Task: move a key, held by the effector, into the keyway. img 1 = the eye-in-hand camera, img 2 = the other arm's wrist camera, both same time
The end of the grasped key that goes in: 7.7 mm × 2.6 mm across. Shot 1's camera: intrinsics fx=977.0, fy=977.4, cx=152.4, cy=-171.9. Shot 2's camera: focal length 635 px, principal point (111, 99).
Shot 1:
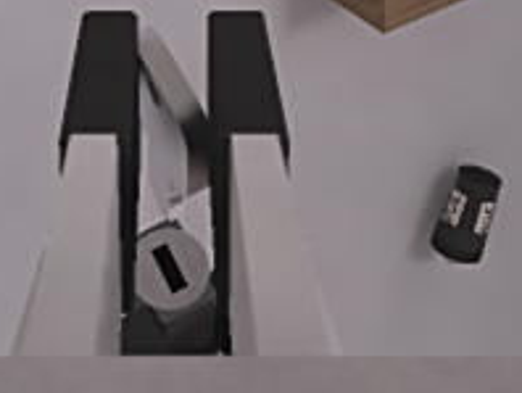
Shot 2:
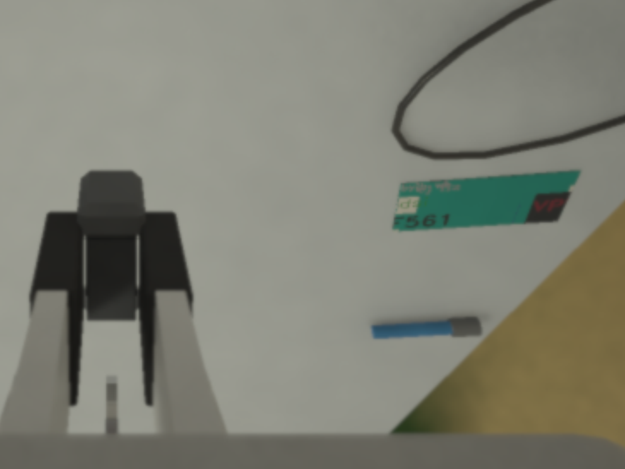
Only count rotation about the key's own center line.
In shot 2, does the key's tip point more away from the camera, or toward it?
Toward
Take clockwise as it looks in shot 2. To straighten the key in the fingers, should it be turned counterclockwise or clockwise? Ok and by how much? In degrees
Counterclockwise, 27 degrees
